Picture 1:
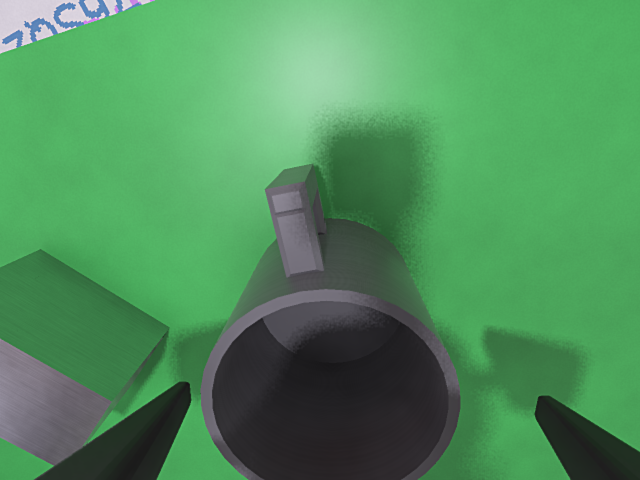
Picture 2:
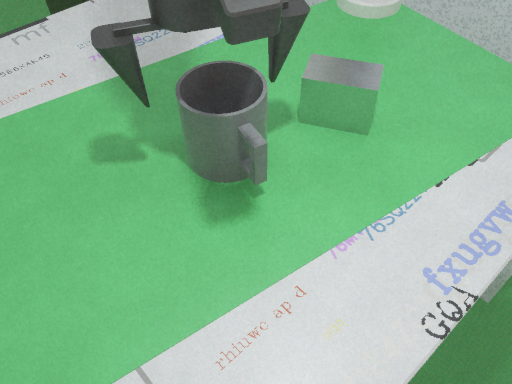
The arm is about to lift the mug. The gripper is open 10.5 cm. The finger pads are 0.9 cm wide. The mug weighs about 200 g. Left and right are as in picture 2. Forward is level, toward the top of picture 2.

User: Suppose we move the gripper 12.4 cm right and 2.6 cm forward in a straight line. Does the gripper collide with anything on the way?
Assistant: Yes.
